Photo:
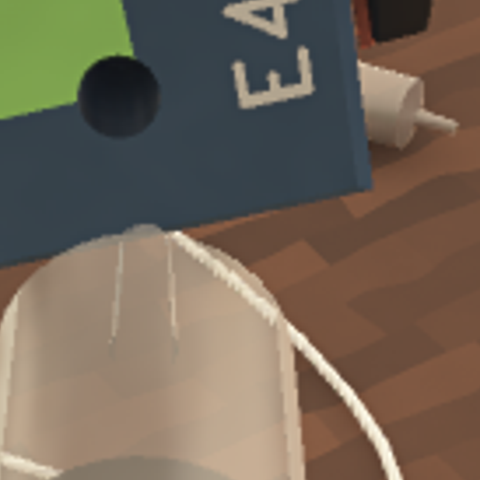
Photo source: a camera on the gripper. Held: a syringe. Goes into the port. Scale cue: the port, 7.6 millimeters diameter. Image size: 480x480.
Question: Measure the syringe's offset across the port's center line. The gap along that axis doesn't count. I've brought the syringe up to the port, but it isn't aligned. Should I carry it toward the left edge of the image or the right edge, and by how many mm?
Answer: The left edge, 2.6 mm

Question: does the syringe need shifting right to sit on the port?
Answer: no

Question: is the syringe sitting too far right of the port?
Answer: yes
